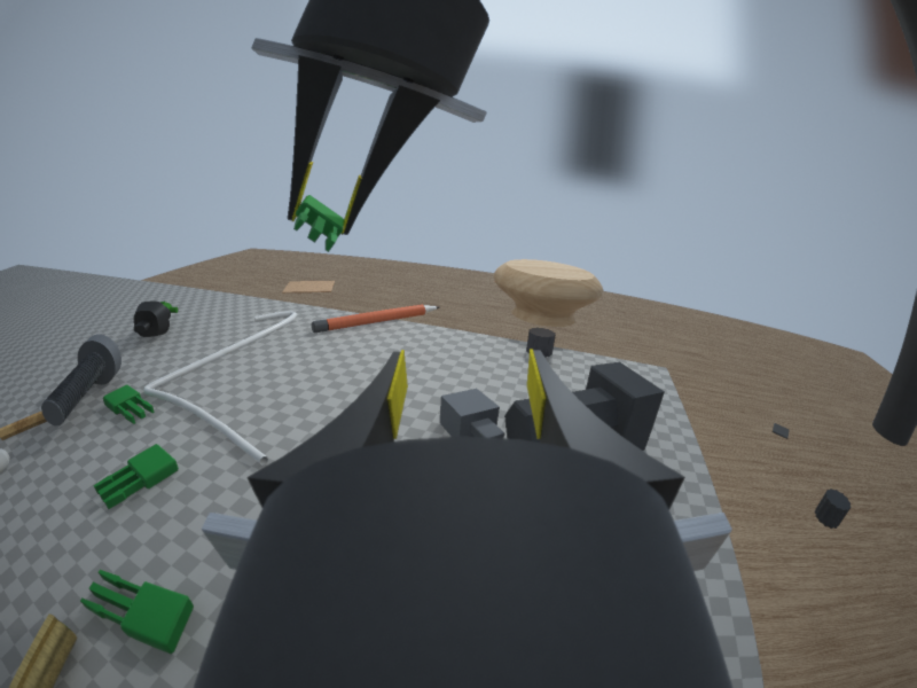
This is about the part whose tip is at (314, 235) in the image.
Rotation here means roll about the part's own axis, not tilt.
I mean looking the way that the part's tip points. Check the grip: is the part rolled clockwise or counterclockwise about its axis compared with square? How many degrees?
counterclockwise, 20 deg
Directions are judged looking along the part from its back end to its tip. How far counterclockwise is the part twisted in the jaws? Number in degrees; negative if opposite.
20
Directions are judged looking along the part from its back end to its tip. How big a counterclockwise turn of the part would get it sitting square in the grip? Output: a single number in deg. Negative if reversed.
-20
